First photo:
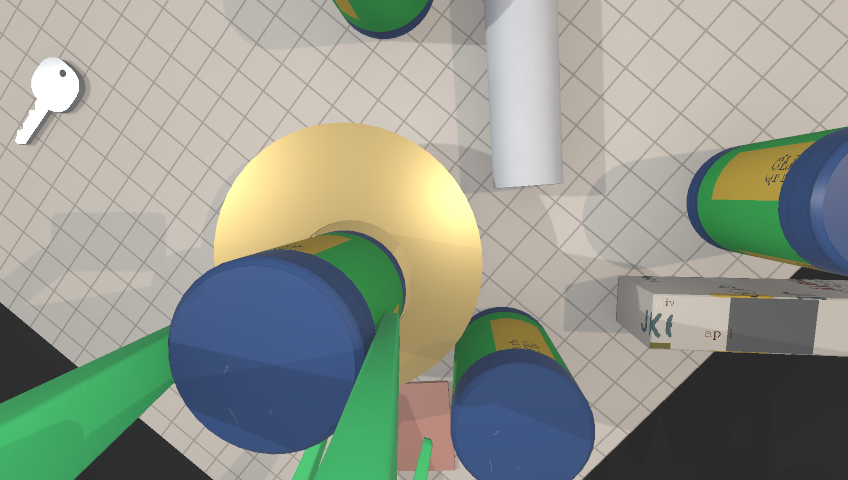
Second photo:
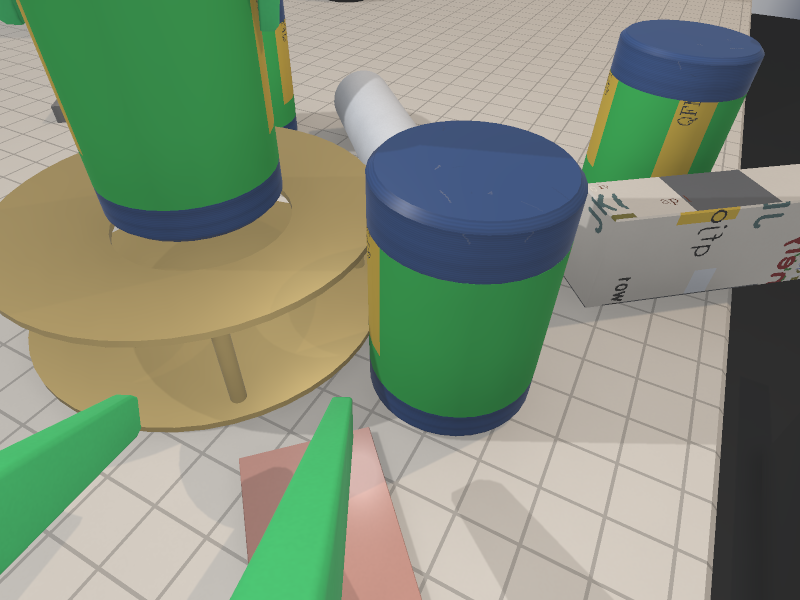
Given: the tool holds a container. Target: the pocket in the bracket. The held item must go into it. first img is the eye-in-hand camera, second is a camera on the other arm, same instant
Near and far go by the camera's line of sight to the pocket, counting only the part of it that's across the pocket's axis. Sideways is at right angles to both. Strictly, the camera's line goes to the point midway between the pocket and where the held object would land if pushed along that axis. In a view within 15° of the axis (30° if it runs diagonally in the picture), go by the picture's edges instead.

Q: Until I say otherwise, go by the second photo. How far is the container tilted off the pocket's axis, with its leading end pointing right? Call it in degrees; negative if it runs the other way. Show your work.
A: Leading end at (197, 195)
50 mm back along its center line: (149, 14)
If it were straight, that would be at (148, 14)
The difference has a component of 0.7 px right
At about 4.44 px/mm, that's 0.7 / 4.44 = 0.2 mm
Its tail end leans asin(0.2 / 50) = 0° that way
So: 0

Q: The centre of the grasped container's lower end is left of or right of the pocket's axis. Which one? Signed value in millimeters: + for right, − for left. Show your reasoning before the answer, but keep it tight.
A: Leading end at (197, 195), pocket at (203, 215)
Gap along the axis ≈ 8.2 mm
Pushed straight in, it lands at (203, 218)
Its miss has a component of 0.8 px left
Scale that way ≈ 3.33 px/mm
Offset = 0.8 / 3.33 = 0.2 mm
So: -0.2

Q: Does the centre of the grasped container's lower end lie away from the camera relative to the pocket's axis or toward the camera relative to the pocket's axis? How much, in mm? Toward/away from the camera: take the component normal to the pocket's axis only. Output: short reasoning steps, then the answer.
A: The second photo: leading end at (197, 195), pocket at (203, 215)
The first photo: leading end at (347, 289), pocket at (352, 281)
Let g be the gap along the axis, d the offset away from the second photo's camera, and s the offset to the right in the second photo
s ≈ -0.2 mm
In the second photo it looks 6.1 mm out along the axis: 0.85 g + 0.52 d = 6.1
In the first photo it looks 1.3 mm across the axis (down is positive): -0.89 d + 0.46 s = 1.3
Solving: g = 8.1 mm, d = -1.6 mm
So: Toward, 1.6 mm
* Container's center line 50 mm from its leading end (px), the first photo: (300, 328)
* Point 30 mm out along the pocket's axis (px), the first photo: (330, 298)
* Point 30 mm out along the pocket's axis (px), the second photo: (179, 124)
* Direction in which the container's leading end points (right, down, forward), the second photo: [-0.03, 0.74, 0.67]
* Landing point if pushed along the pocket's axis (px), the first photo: (352, 285)

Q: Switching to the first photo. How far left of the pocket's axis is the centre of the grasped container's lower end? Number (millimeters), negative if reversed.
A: -0.1
